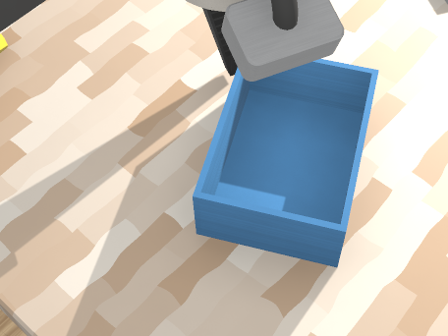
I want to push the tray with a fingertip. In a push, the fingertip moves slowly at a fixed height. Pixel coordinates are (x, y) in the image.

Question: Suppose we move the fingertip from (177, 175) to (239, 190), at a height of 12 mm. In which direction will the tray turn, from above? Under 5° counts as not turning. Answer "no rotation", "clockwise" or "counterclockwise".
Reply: counterclockwise
